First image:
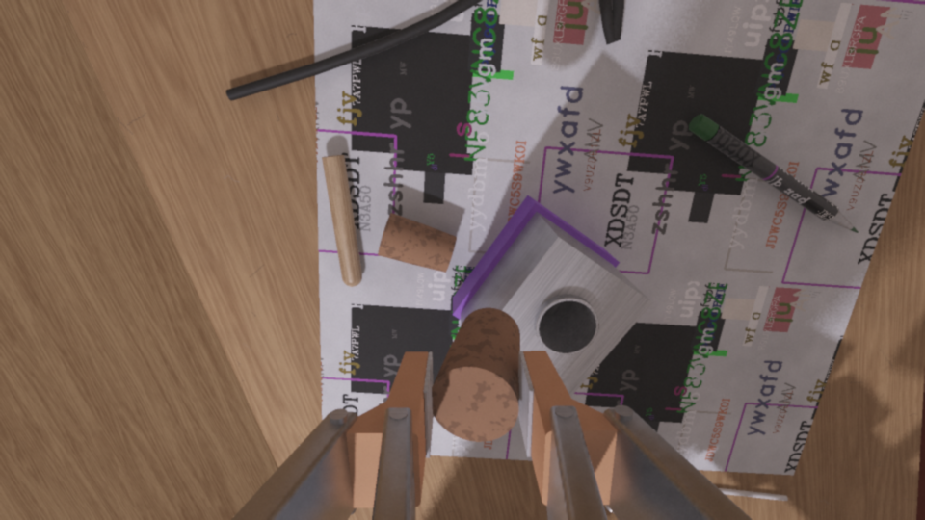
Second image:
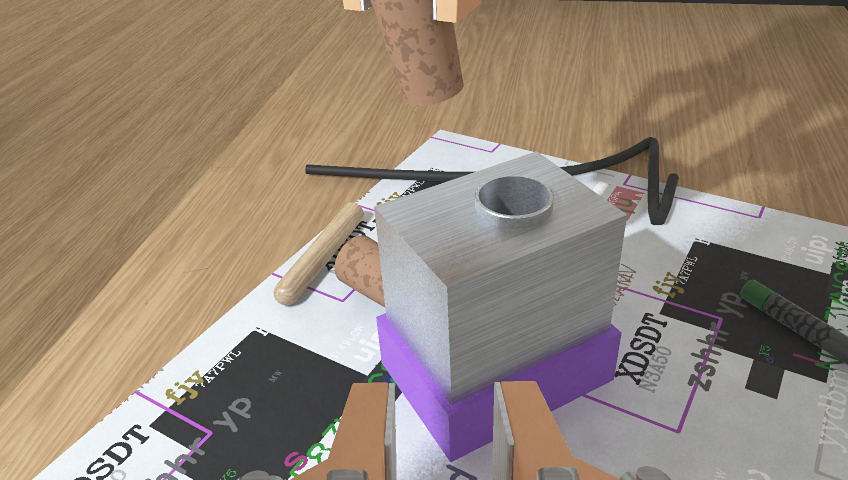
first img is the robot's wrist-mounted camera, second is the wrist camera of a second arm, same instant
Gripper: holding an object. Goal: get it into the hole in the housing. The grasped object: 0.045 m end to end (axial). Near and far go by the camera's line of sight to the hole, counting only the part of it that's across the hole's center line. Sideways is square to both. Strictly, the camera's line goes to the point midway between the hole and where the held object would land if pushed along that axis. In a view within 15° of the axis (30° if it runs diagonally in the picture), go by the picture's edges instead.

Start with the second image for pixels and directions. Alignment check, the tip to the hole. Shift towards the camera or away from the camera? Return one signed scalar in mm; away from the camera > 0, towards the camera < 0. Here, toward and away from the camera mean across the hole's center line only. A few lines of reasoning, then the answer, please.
The second image: tip at (433, 91), hole at (514, 195)
The first image: tip at (490, 334), hole at (567, 327)
Let g be the gap along the axis, d the offset away from the second image's camera, and s the offset to the right in the second image
s ≈ -32.0 mm
In the second image it looks 41.3 mm out along the axis: 0.84 g + 0.55 d + 0.04 s = 41.3
In the first image it looks -11.1 mm out along the axis: 0.48 g - 0.87 d + 0.08 s = -11.1
Solving: g = 32.5 mm, d = 27.8 mm
Final answer: -27.8
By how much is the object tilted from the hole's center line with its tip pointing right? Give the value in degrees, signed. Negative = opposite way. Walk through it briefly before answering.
Tip at (433, 91)
30 mm back along its center line: (415, 20)
If it were straight, that would be at (430, 18)
The difference has a component of 15.3 px left
At about 2.61 px/mm, that's 15.3 / 2.61 = 5.9 mm
Its tail end leans asin(5.9 / 30) = 11° that way, so its tip points right
Final answer: 11
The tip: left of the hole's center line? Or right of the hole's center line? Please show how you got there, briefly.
Tip at (433, 91), hole at (514, 195)
Gap along the axis ≈ 32.5 mm
Pushed straight in, it lands at (436, 160)
Its miss has a component of 76.8 px left
Scale that way ≈ 2.4 px/mm
Offset = 76.8 / 2.4 = 32.0 mm
Final answer: left
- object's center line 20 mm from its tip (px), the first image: (483, 361)
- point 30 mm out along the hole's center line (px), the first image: (583, 358)
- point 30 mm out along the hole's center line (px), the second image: (516, 127)
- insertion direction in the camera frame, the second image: [0.05, 0.80, 0.60]
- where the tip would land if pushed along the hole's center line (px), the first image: (485, 304)
